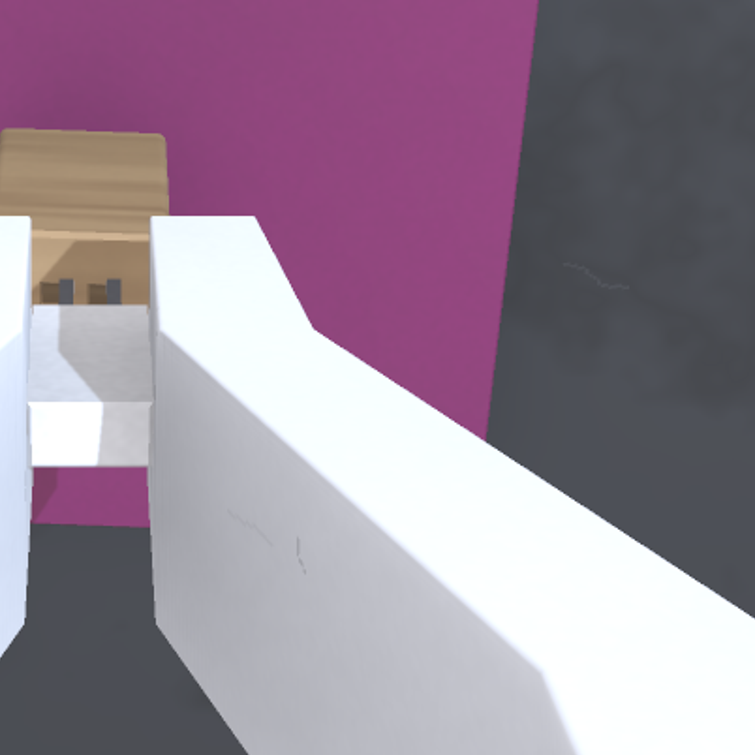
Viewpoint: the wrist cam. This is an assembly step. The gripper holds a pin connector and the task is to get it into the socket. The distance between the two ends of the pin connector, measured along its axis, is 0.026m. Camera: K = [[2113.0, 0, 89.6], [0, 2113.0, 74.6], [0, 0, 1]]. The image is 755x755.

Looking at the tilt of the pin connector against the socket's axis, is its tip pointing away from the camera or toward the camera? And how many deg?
6° away
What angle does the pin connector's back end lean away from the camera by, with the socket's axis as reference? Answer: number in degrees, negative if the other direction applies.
-6
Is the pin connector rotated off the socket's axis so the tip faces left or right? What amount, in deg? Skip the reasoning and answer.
1° left
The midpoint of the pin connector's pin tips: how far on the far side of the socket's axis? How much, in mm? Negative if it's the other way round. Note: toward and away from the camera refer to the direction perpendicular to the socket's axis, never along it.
-1.0
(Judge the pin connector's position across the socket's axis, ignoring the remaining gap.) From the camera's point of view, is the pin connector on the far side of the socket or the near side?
The near side
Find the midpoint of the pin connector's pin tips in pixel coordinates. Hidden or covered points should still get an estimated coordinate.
(90, 285)
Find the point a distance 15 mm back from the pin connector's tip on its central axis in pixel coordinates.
(90, 367)
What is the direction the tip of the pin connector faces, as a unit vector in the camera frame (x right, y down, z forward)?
[0.00, -0.28, 0.96]
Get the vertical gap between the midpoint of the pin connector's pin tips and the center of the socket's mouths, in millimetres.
0.2
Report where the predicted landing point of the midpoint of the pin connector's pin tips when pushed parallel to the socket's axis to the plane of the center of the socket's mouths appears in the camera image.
(90, 284)
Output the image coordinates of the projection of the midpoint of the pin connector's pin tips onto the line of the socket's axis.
(76, 297)
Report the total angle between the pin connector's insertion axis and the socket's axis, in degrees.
6
